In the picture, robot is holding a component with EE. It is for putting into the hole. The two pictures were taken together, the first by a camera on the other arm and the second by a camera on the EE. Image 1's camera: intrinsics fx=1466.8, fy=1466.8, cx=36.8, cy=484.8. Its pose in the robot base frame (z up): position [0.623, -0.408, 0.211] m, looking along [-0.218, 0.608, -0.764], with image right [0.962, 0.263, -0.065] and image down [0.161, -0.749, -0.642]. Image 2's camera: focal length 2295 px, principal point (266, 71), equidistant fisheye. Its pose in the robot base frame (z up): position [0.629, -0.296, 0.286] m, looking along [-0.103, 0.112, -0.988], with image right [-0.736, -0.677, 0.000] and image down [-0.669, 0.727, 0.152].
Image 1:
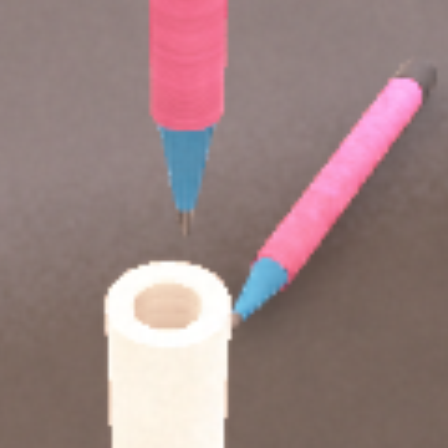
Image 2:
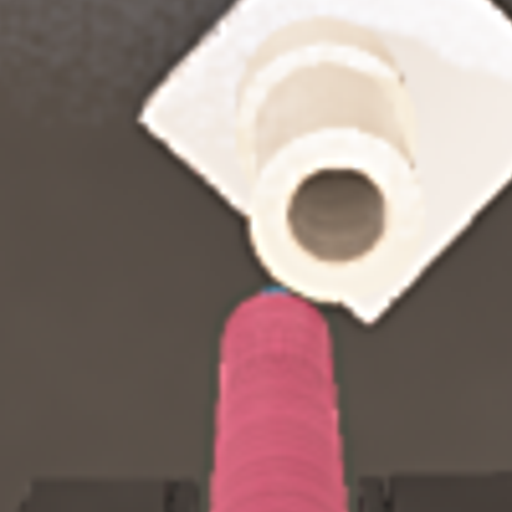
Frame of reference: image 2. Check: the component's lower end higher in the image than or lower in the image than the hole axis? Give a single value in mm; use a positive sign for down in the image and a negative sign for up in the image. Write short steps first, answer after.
Leading end at (275, 286), hole at (338, 215)
Gap along the axis ≈ 5.3 mm
Pushed straight in, it lands at (275, 272)
Its miss has a component of 56.8 px down in the image
Scale that way ≈ 10.43 px/mm
Offset = 56.8 / 10.43 = 5.4 mm
=> 5.4
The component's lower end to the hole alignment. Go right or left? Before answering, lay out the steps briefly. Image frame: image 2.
Leading end at (275, 286), hole at (338, 215)
Gap along the axis ≈ 5.3 mm
Pushed straight in, it lands at (275, 272)
Its miss has a component of 62.5 px left
Scale that way ≈ 10.71 px/mm
Offset = 62.5 / 10.71 = 5.8 mm
=> right
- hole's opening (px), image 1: (167, 303)
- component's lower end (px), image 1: (185, 234)
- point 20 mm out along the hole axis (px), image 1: (168, 182)
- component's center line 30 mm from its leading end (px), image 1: (187, 36)
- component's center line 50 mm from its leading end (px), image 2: (278, 459)
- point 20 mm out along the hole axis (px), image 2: (345, 266)
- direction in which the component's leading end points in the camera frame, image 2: [0.00, -0.15, 0.99]
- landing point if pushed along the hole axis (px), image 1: (184, 264)
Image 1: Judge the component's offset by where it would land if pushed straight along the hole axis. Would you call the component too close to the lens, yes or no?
No
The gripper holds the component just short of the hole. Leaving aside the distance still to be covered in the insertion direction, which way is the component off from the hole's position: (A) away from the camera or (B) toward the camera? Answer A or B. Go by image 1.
A
